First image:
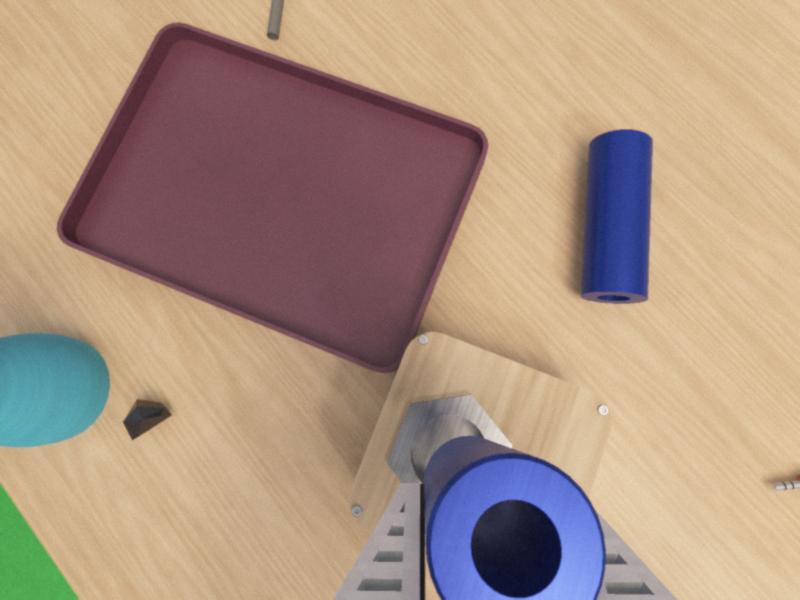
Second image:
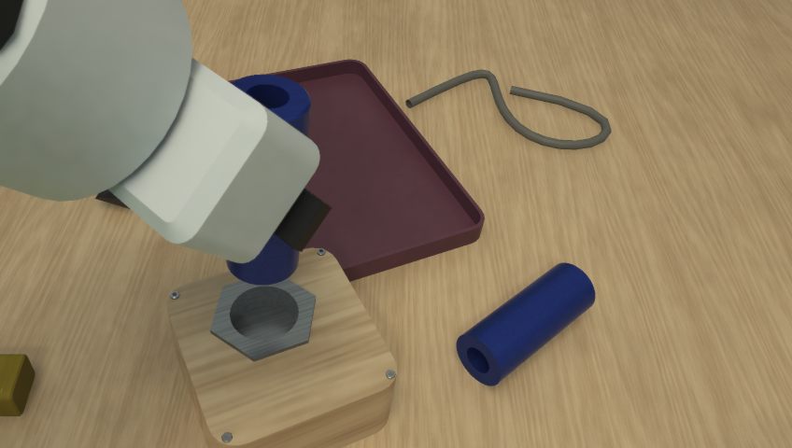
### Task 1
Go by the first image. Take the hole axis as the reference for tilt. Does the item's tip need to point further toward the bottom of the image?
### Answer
No
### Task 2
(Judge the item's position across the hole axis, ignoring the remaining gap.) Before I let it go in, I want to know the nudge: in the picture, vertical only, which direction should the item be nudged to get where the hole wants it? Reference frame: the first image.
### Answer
Up
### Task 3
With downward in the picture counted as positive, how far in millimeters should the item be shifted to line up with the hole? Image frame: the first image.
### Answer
-3.0 mm
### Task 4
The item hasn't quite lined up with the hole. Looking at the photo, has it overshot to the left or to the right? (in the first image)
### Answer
It has overshot to the right.
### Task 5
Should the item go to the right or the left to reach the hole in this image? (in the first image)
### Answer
The left
